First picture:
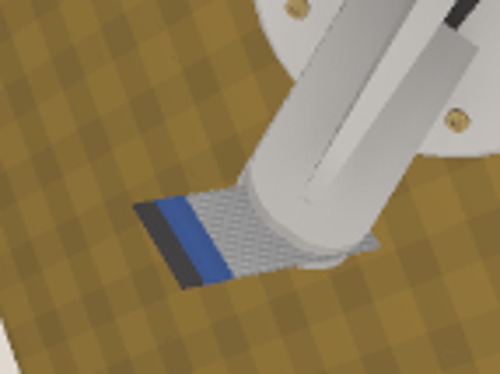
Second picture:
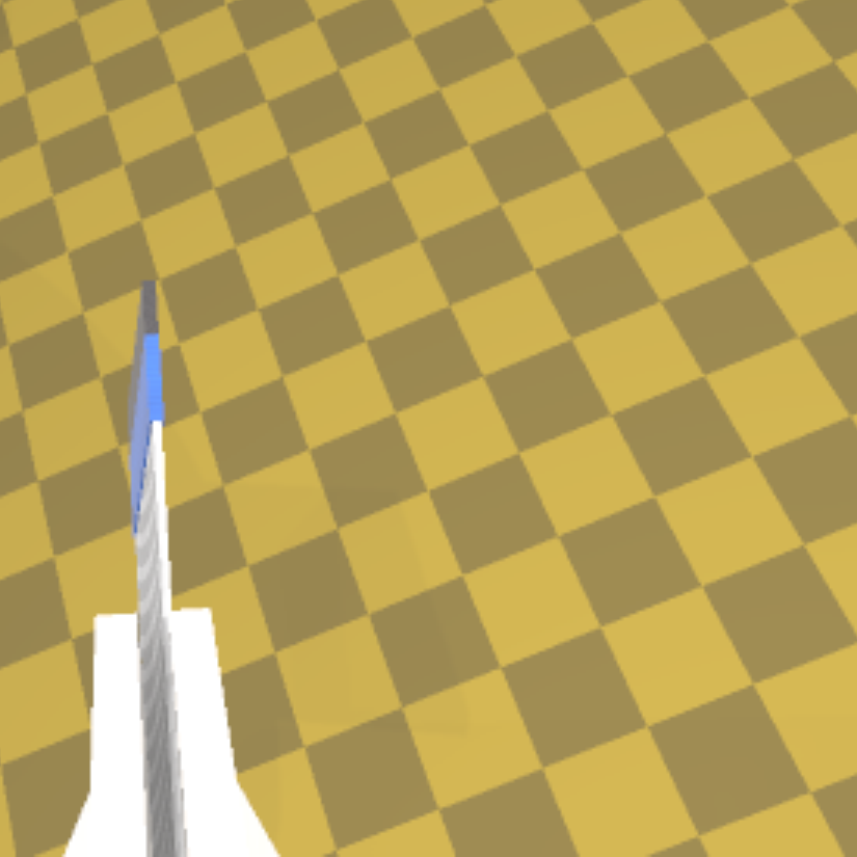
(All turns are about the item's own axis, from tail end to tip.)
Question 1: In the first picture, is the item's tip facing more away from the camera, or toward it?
Toward
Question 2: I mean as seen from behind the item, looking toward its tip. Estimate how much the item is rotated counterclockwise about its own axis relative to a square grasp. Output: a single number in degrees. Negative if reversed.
-5
